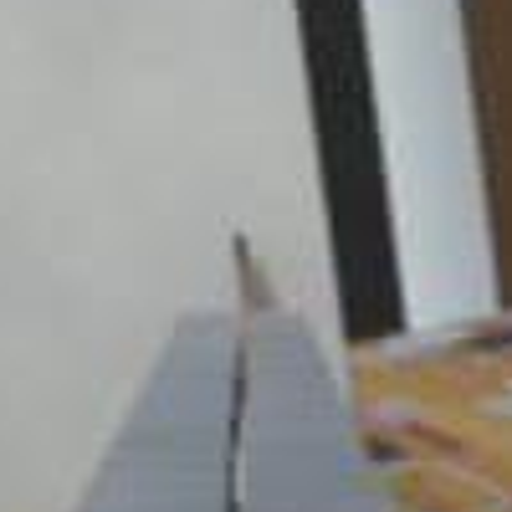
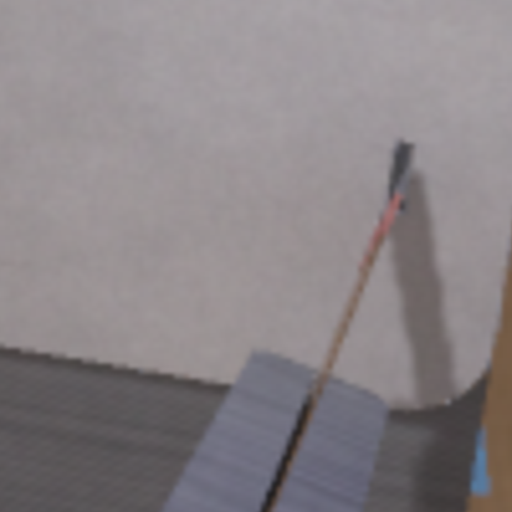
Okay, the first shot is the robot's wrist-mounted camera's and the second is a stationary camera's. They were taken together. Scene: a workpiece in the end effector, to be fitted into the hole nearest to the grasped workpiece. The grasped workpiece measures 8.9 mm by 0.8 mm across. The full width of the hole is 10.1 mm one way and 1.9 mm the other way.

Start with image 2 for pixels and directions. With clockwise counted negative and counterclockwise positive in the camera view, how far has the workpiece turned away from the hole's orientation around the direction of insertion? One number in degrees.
-13.8°

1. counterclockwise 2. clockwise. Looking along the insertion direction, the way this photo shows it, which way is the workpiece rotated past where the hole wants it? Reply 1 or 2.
2

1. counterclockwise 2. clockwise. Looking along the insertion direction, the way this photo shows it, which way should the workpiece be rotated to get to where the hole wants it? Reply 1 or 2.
1

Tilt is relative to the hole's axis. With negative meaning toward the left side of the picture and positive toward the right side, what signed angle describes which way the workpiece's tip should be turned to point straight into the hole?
-10.3°

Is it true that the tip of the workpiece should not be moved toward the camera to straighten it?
Yes

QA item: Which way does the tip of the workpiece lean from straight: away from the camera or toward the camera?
The tip leans 11.2° toward the camera.
